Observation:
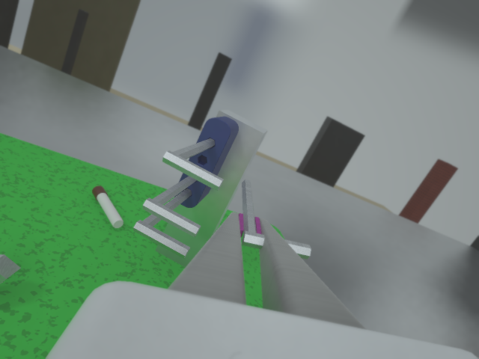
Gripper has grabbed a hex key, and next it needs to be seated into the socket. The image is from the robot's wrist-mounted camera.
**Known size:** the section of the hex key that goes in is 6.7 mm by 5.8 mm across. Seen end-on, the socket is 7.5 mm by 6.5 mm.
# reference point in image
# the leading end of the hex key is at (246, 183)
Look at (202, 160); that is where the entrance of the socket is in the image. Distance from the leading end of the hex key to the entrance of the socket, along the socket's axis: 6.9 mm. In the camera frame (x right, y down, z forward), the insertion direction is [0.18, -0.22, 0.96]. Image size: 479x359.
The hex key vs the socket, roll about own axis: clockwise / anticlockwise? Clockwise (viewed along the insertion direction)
Anticlockwise
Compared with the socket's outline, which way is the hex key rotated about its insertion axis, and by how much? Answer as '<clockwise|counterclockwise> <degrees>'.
counterclockwise 11.9
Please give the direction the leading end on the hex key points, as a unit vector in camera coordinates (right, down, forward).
[0.00, -0.31, 0.95]
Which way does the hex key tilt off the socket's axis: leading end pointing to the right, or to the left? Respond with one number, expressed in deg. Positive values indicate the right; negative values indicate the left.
-10.5
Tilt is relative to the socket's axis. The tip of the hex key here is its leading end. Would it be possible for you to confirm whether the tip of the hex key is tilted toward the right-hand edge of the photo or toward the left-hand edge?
It is tilted toward the left-hand edge.
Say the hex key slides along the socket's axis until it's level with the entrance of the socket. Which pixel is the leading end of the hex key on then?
(247, 181)
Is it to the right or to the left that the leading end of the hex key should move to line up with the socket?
Left
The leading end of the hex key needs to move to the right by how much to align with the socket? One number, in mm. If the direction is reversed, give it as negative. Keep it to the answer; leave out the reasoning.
-33.6
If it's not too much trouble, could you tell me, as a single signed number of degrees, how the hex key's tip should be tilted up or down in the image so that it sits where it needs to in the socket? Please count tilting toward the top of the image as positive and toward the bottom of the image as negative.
-5.0°
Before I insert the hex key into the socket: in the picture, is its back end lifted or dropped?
Dropped
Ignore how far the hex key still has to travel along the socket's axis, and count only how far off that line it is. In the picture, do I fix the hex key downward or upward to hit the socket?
Fix it upward in the picture.
